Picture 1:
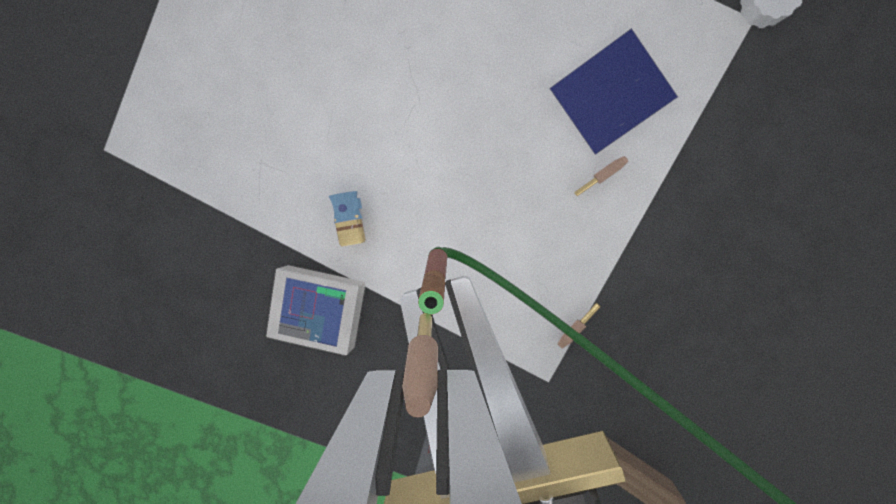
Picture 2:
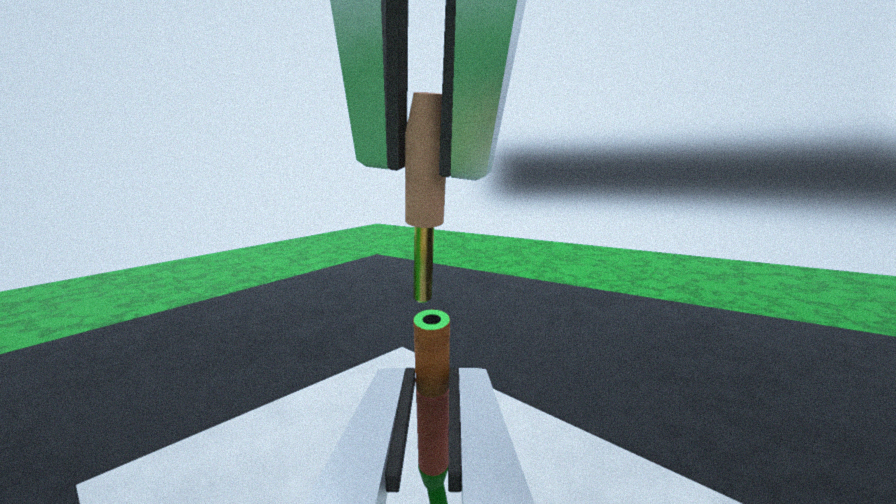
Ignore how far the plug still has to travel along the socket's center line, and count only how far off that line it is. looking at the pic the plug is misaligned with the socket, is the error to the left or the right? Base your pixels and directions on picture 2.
to the left

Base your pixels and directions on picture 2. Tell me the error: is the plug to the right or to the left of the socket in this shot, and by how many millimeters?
To the left, 2.0 millimeters

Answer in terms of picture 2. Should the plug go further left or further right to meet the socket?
right

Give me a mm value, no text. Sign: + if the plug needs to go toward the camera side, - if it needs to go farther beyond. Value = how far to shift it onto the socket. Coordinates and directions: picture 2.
-1.7

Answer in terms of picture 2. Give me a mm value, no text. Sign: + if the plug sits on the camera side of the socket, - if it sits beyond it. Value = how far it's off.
1.7

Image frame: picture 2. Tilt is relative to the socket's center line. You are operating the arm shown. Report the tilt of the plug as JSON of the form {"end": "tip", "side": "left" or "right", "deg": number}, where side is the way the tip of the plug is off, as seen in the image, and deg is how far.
{"end": "tip", "side": "left", "deg": 2.4}
